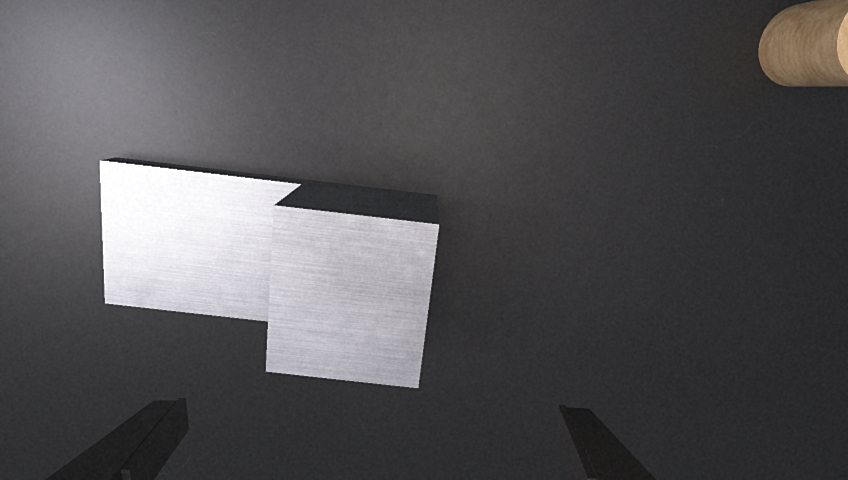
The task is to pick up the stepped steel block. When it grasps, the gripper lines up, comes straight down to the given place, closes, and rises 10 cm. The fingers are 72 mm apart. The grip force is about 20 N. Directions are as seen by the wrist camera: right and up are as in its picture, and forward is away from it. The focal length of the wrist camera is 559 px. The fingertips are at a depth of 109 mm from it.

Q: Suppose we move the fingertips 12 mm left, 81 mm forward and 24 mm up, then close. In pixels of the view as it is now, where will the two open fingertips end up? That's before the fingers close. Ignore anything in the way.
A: [254, 270] and [465, 274]

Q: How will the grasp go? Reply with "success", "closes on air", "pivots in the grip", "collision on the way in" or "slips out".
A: success

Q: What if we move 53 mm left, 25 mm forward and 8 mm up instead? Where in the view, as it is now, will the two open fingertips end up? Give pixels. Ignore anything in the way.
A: [13, 349] and [312, 354]

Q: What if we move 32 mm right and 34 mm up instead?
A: [353, 239] and [721, 246]

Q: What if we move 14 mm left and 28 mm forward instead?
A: [178, 378] and [472, 383]
